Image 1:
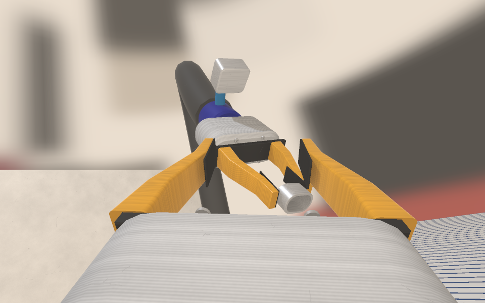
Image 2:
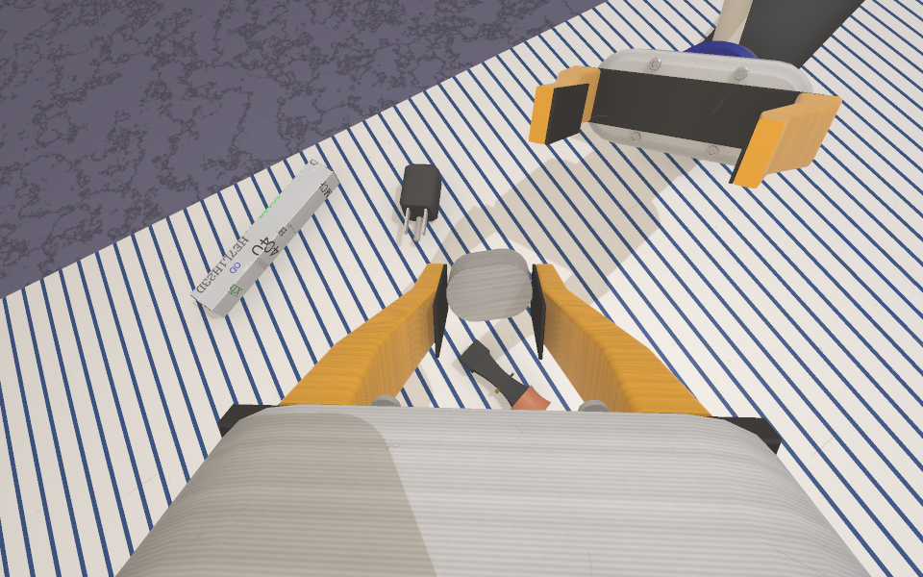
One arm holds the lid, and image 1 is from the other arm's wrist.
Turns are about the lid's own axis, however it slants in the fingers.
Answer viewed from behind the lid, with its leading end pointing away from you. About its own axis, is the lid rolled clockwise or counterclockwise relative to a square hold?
Counterclockwise
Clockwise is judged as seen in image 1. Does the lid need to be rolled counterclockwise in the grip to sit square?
Yes
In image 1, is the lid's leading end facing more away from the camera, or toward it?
Toward
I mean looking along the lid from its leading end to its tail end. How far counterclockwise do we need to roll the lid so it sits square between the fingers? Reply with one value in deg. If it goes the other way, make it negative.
10
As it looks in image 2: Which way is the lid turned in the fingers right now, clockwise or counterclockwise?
Counterclockwise
